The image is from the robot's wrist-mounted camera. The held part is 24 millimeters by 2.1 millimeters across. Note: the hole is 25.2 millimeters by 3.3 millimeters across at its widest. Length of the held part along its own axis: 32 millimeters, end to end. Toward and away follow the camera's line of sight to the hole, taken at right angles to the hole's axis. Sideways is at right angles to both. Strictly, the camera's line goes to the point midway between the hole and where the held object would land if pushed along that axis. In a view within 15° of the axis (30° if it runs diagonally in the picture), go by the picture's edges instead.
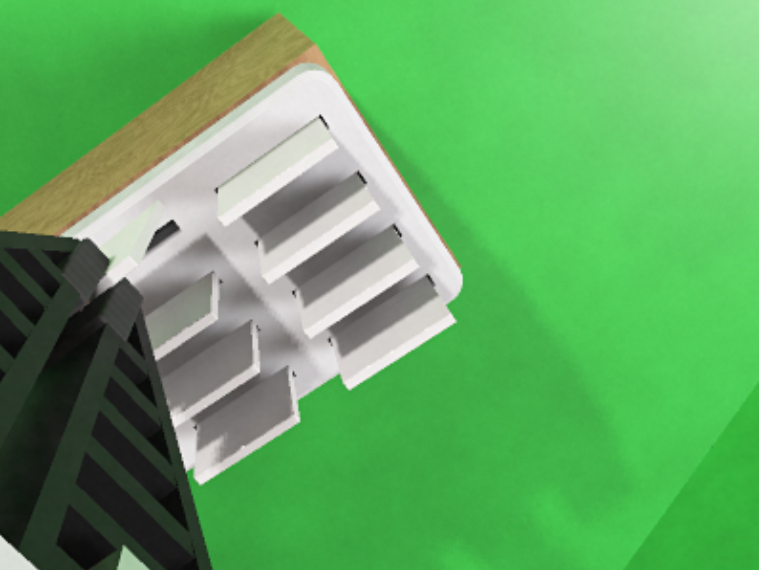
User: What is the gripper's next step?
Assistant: Tilt the held part's back end 3° right, pivoting on its leading end. Roll it 3° clockwise, as seen from its back end. Move the held part 3.6 mm right and 6.2 mm farther from the camera. Then slide it straight in.
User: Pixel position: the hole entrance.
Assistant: (127, 260)
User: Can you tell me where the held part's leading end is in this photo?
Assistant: (113, 242)
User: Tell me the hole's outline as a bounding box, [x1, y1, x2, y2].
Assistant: [73, 218, 182, 301]
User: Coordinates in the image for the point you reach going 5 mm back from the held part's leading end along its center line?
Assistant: (108, 251)
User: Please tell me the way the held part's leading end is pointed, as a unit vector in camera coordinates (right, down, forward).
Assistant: [-0.01, -0.36, 0.93]
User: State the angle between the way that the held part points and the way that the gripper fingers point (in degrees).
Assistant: 0°
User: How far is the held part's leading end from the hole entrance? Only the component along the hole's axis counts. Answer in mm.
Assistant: 10.1 mm
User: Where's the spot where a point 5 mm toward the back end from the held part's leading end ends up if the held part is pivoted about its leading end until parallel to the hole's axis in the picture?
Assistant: (110, 251)
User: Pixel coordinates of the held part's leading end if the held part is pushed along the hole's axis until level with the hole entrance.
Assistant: (120, 226)
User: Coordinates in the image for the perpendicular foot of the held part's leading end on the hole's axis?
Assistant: (121, 278)
